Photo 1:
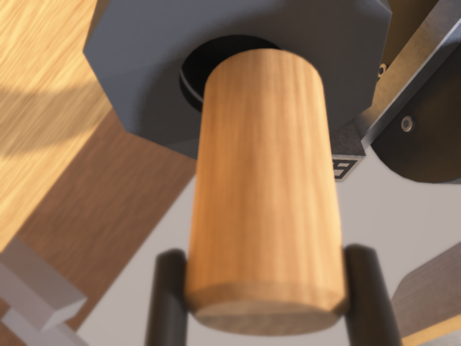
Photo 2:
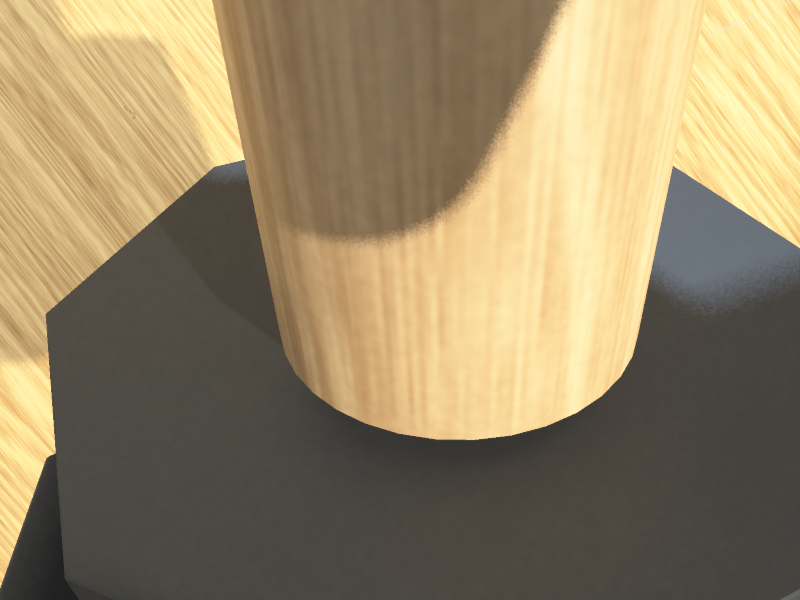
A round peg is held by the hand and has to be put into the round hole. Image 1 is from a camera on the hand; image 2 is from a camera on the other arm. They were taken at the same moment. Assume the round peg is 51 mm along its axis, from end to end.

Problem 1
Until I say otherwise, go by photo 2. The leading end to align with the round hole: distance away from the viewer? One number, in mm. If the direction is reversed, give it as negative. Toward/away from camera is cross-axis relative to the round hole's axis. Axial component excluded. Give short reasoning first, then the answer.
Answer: Photo 2: leading end at [455, 325], round hole at [437, 294]
Photo 1: leading end at [263, 90], round hole at [237, 83]
Let g be the gap along the axis, d the offset away from photo 2's camera, and s the offset to the right in photo 2
s ≈ 1.4 mm
In photo 2 it looks -2.4 mm out along the axis: 0.77 g + 0.64 d - 0.01 s = -2.4
In photo 1 it looks 5.8 mm across the axis (right is positive): -0.93 d + 0.36 s = 5.8
Solving: g = 1.6 mm, d = -5.7 mm
Answer: 5.7
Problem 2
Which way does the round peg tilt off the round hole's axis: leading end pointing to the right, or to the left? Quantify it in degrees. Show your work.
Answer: Leading end at [455, 325]
20 mm back along its center line: [454, 67]
If it were straight, that would be at [460, 73]
The difference has a component of 6.0 px to the left
At about 17.02 px/mm, that's 6.0 / 17.02 = 0.4 mm
Its rear end leans asin(0.4 / 20) = 1° that way, so its leading end points to the right
Answer: 1° right
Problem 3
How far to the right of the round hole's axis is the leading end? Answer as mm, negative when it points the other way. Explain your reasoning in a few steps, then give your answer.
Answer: Leading end at [455, 325], round hole at [437, 294]
Gap along the axis ≈ 1.7 mm
Pushed straight in, it lands at [455, 341]
Its miss has a component of 17.6 px to the right
Scale that way ≈ 12.26 px/mm
Offset = 17.6 / 12.26 = 1.4 mm
Answer: 1.4
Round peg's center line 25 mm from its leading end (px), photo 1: [263, 182]
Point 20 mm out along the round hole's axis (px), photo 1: [239, 153]
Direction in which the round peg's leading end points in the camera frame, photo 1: [0.04, -0.83, 0.56]
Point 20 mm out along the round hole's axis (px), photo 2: [437, 63]
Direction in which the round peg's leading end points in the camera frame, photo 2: [0.05, 0.79, 0.61]
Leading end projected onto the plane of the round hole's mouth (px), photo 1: [262, 84]
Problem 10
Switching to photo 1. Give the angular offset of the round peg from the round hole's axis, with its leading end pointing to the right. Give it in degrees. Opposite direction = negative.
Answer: 3
